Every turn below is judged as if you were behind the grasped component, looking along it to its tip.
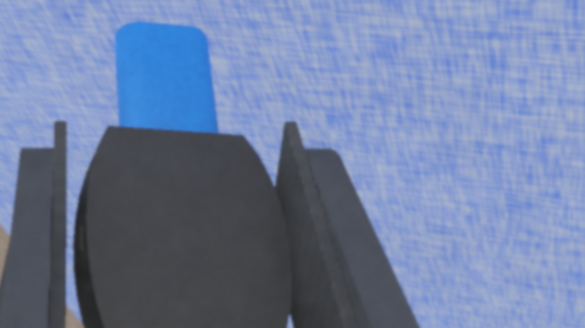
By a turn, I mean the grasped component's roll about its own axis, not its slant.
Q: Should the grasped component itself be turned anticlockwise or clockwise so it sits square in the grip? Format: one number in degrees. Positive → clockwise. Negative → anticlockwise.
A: -10
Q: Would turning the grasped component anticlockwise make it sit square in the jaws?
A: Yes
